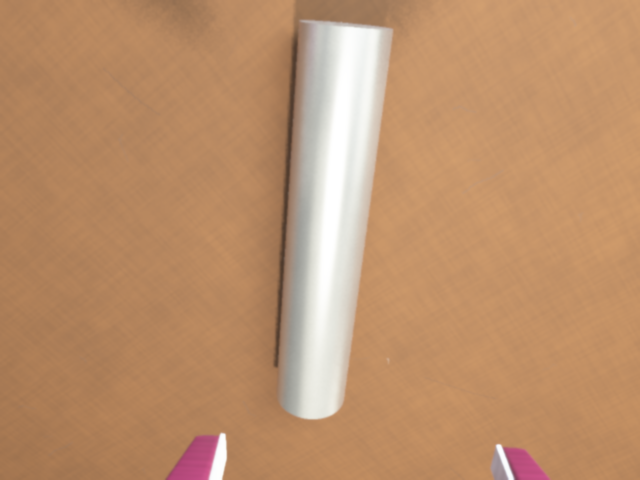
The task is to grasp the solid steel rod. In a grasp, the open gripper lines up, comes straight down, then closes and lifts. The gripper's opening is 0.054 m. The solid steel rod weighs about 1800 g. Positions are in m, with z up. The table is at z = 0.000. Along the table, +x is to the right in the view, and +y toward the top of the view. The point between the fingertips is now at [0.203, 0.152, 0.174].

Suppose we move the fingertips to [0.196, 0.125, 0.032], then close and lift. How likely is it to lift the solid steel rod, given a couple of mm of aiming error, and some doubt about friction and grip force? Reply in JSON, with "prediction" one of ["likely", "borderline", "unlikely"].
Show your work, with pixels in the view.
Open fingertips: [269, 251] and [383, 256]
Their height above the table: 0.032 m
Way in: clear.
The fingers overlap it by 0.006 m from their tips.
They meet a corner or a slope.
That's too steep for friction to hold.
Answer: {"prediction": "unlikely"}
